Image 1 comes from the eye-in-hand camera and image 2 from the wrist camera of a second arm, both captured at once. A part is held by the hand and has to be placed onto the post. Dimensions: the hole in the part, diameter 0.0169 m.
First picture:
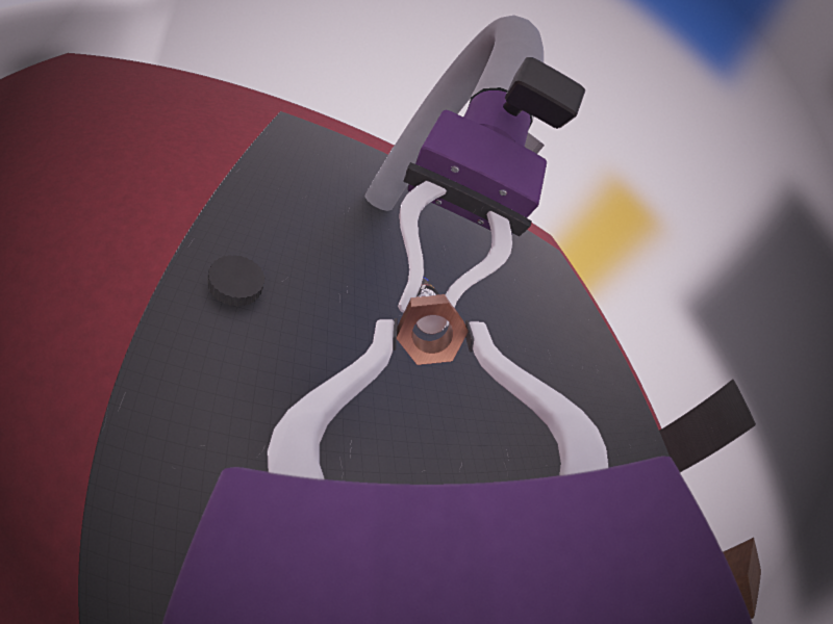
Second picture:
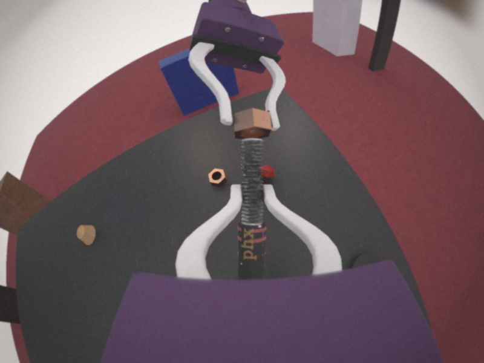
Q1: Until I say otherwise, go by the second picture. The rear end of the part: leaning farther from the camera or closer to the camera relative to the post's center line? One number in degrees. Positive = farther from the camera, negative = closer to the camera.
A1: 6.8
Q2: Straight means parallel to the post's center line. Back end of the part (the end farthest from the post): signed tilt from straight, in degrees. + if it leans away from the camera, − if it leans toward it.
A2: 6.8°
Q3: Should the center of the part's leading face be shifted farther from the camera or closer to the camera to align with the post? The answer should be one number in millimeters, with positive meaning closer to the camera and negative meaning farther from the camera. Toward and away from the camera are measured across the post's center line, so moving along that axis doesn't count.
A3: 1.8
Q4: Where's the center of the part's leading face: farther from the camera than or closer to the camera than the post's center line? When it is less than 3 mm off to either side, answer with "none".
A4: none
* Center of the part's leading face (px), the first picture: (430, 323)
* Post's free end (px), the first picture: (431, 318)
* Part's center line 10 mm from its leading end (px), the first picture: (431, 331)
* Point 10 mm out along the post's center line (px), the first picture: (433, 322)
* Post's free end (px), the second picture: (252, 140)
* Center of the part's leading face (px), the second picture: (252, 134)
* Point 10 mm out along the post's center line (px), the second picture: (252, 126)
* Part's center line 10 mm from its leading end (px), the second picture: (251, 121)
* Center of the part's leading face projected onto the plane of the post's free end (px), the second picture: (252, 140)
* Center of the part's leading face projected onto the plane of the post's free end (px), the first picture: (429, 321)
